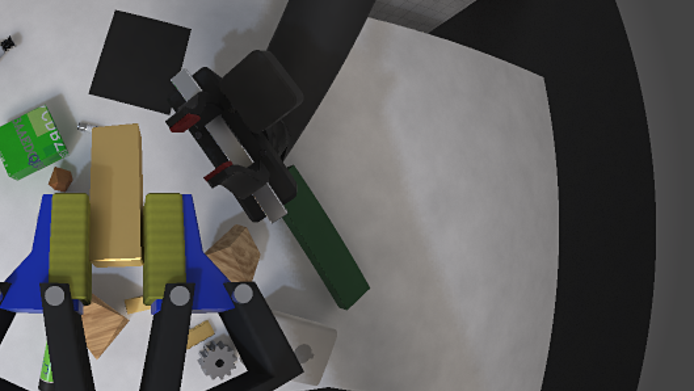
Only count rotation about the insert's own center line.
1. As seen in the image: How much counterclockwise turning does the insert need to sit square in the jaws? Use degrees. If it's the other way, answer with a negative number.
-10.3
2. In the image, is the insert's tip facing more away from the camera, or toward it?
Away
